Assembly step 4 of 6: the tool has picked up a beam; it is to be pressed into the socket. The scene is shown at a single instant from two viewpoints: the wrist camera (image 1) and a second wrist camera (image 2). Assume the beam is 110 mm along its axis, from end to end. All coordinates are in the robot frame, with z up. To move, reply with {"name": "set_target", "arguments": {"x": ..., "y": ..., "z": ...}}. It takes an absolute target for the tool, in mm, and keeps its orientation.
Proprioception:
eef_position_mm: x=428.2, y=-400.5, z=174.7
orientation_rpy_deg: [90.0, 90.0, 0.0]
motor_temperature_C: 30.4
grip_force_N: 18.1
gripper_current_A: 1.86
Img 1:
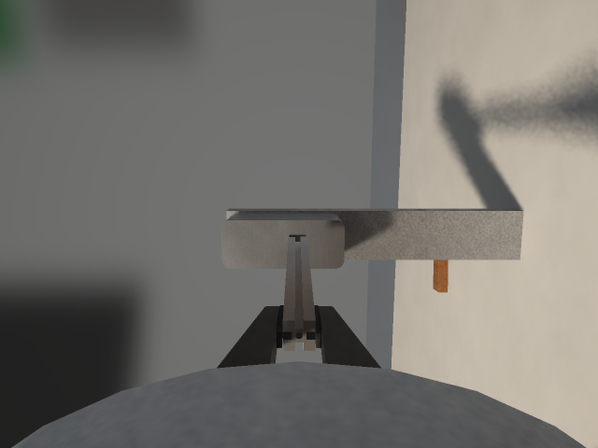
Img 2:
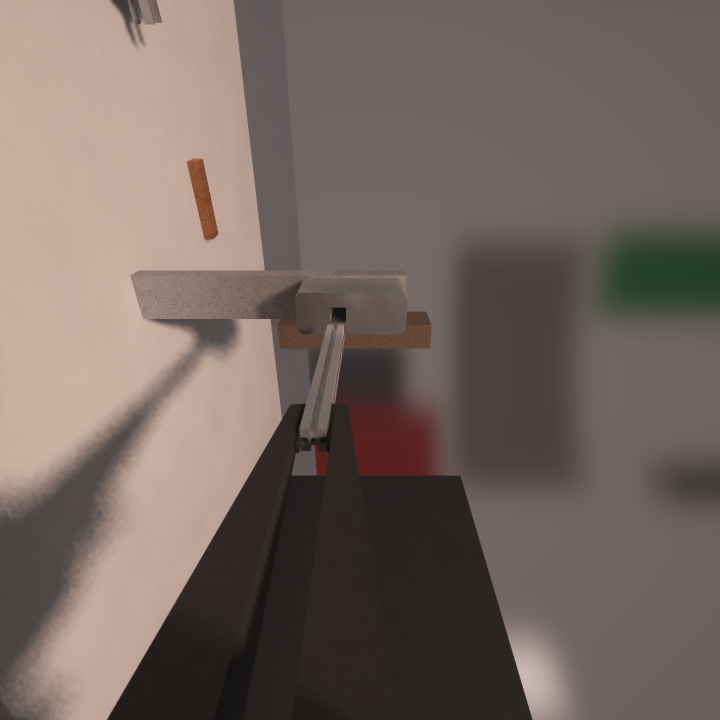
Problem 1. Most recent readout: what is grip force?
18.1 N
